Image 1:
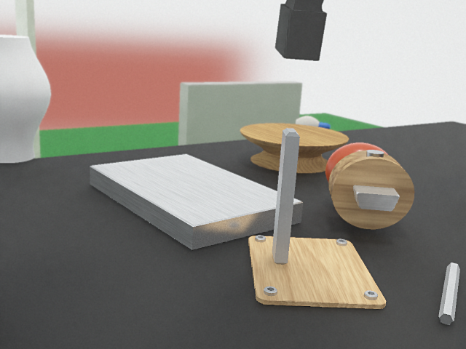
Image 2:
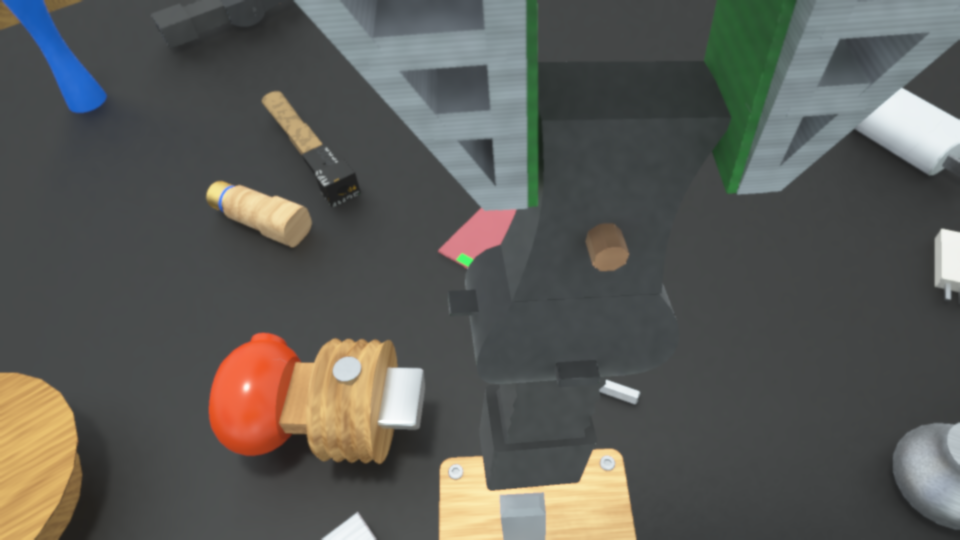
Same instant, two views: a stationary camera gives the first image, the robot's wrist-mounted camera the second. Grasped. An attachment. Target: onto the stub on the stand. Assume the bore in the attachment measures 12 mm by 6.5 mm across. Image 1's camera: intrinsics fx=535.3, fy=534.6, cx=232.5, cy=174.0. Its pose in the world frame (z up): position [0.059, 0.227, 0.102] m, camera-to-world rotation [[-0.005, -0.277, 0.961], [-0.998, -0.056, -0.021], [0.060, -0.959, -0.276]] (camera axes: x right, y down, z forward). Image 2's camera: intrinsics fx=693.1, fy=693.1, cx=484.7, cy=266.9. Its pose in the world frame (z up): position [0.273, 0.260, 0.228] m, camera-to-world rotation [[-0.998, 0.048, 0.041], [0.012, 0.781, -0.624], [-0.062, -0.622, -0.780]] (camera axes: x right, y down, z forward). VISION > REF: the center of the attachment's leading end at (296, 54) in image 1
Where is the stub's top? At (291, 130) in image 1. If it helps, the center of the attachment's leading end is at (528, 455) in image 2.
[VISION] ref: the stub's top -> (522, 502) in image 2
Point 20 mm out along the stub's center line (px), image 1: (295, 80)
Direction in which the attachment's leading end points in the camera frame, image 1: [-0.10, 0.91, 0.40]
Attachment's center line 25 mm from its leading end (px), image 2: (545, 393)
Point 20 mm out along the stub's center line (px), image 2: (520, 470)
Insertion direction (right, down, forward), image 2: [0.06, 0.62, 0.78]
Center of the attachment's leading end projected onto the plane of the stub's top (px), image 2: (530, 506)
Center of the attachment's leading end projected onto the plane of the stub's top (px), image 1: (289, 131)

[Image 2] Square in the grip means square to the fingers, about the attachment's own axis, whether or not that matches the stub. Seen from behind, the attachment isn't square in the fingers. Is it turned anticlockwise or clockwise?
anticlockwise

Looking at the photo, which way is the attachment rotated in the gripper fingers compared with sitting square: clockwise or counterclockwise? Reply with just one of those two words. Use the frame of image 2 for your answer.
counterclockwise

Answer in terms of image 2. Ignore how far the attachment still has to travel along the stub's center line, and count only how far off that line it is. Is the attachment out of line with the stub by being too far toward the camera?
Yes

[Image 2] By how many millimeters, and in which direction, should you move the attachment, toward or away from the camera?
1.0 mm away from the camera

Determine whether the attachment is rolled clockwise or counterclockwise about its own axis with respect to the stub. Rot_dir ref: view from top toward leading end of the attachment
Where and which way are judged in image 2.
Counterclockwise

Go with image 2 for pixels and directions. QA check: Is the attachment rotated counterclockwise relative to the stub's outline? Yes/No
Yes

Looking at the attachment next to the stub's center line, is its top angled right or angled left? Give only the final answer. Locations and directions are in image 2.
Right

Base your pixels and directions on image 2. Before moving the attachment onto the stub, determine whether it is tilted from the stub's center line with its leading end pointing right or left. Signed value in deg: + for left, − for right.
+8

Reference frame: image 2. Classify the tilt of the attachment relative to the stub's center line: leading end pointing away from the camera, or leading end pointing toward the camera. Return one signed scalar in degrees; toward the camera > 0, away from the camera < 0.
+2

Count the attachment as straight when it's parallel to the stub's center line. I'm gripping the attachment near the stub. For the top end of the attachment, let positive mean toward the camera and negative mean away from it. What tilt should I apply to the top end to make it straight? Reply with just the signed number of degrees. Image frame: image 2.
2

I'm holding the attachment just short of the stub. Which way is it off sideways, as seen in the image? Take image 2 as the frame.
Right.

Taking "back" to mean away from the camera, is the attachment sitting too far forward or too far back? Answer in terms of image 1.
too far forward

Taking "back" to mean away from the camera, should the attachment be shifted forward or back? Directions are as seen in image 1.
back

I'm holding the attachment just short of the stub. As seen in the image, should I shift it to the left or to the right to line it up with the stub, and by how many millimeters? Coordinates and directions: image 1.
To the right, 0.8 mm

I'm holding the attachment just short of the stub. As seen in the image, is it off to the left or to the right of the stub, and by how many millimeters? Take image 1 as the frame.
To the left, 0.8 mm
